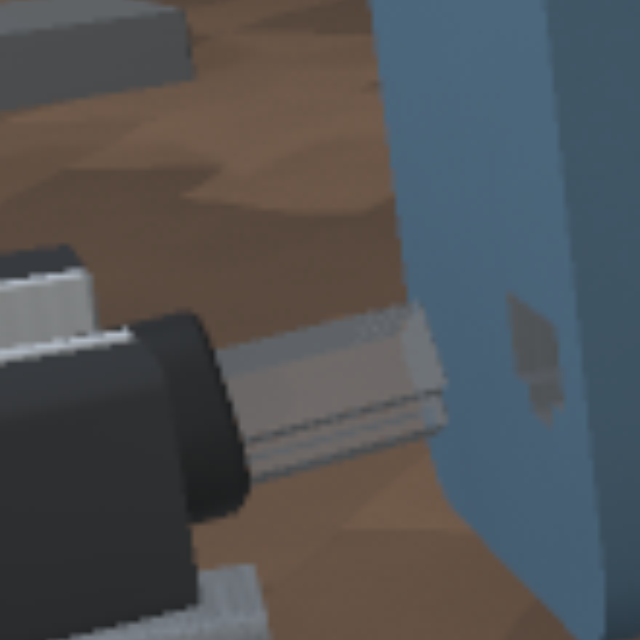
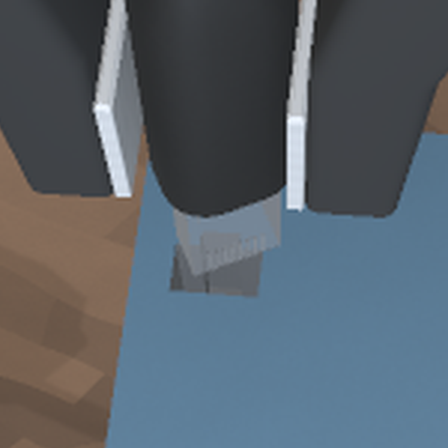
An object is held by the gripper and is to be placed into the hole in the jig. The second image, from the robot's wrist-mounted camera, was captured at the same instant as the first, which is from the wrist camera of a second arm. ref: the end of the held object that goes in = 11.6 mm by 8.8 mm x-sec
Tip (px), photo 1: [422, 359]
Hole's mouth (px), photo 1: [535, 351]
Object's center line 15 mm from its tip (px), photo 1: [219, 411]
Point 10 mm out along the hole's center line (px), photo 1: [403, 374]
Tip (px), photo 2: [228, 241]
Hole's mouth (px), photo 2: [216, 270]
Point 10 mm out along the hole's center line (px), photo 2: [211, 229]
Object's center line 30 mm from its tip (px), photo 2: [215, 61]
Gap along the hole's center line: 8 mm
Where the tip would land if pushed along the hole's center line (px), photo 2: [231, 273]
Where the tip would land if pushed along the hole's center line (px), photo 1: [526, 341]
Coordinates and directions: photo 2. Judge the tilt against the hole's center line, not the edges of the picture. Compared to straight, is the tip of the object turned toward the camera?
Yes
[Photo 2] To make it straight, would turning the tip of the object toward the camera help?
No
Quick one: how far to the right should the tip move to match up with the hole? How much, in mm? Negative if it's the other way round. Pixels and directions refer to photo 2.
-2
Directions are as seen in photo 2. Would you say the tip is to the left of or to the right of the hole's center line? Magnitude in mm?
Right, 2 mm
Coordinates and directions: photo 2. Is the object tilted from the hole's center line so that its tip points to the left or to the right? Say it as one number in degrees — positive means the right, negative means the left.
-1
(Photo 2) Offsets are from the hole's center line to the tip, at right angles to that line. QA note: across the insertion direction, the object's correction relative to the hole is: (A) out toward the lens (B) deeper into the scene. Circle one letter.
B
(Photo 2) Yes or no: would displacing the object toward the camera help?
No
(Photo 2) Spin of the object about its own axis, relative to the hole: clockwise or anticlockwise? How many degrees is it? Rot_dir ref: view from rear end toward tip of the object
Anticlockwise, 28°
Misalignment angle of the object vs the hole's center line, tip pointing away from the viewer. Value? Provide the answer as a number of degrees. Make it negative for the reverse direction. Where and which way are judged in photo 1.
-1
